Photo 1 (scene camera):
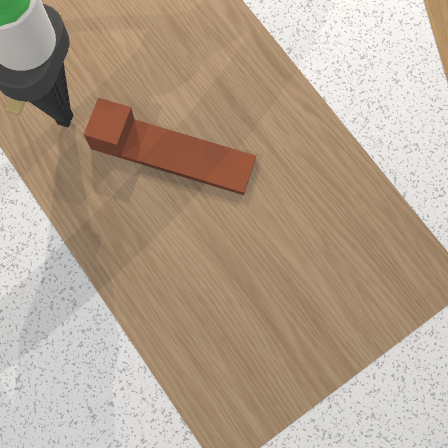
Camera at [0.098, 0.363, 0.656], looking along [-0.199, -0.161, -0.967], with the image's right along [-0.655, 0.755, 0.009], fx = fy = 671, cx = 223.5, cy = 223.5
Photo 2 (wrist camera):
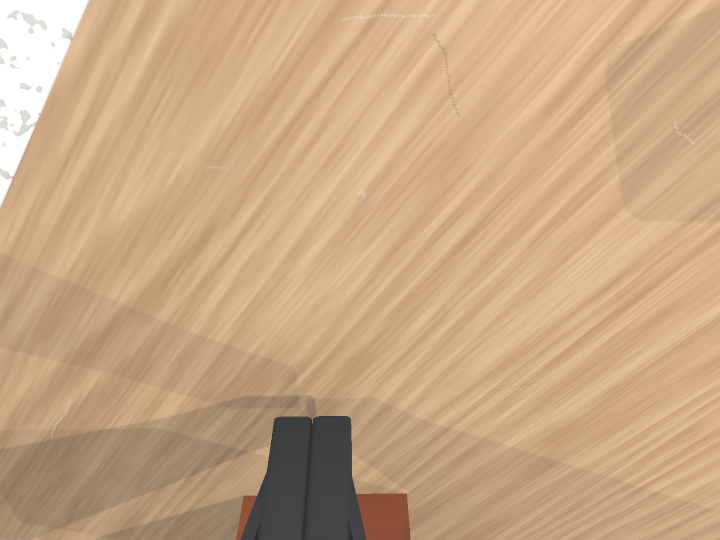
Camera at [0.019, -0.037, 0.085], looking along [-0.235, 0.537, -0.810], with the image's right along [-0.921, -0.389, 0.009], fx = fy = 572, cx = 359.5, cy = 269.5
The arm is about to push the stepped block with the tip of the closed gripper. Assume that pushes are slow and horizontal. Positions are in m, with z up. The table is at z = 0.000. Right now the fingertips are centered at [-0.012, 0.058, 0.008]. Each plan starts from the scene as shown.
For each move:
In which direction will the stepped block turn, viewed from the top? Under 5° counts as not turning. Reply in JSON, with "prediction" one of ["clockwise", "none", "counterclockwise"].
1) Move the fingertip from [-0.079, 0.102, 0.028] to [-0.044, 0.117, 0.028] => {"prediction": "counterclockwise"}
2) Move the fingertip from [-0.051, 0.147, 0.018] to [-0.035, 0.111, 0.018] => {"prediction": "none"}
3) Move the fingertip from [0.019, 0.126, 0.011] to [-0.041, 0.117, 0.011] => {"prediction": "clockwise"}
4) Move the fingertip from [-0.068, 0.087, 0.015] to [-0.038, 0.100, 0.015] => {"prediction": "counterclockwise"}
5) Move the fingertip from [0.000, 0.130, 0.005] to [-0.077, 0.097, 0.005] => {"prediction": "clockwise"}
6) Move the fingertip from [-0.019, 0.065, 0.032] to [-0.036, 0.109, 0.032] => {"prediction": "none"}
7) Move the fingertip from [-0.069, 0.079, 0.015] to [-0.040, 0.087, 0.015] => {"prediction": "counterclockwise"}
